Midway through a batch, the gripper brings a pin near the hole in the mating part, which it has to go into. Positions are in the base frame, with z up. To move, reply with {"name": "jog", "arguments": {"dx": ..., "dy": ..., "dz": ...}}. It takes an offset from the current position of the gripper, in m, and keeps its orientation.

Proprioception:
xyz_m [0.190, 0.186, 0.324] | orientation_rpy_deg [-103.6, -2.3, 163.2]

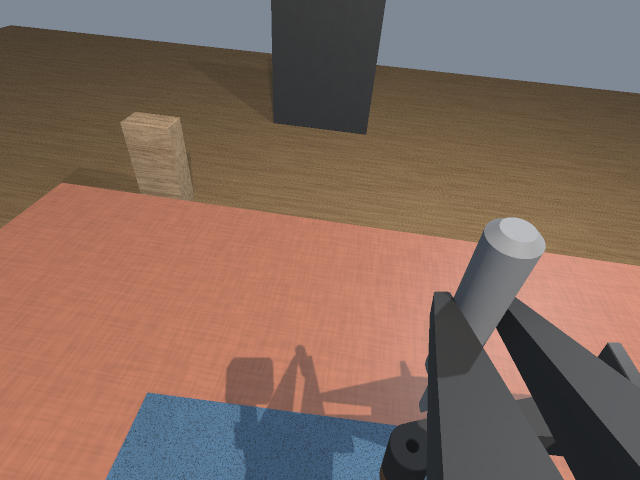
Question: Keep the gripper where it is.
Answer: {"name": "jog", "arguments": {"dx": 0.000, "dy": 0.000, "dz": 0.000}}
